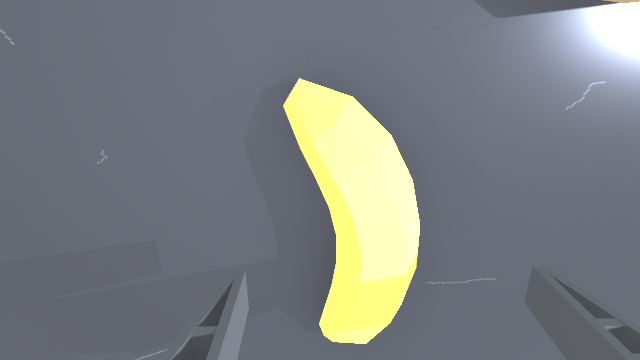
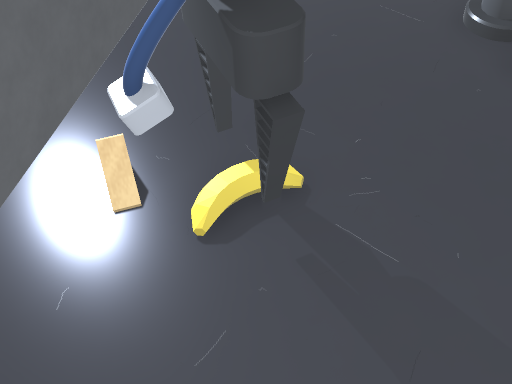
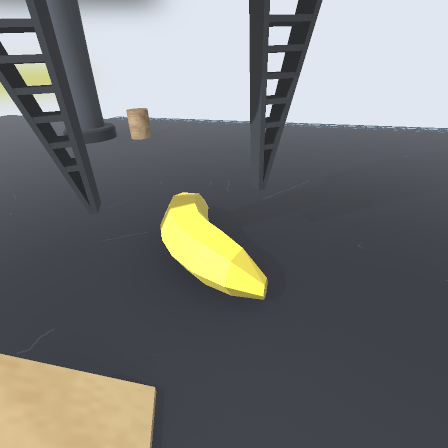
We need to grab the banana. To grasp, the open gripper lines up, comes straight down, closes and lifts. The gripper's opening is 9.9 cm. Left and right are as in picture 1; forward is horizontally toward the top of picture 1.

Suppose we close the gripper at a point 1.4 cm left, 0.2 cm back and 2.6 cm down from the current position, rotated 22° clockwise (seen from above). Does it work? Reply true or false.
true
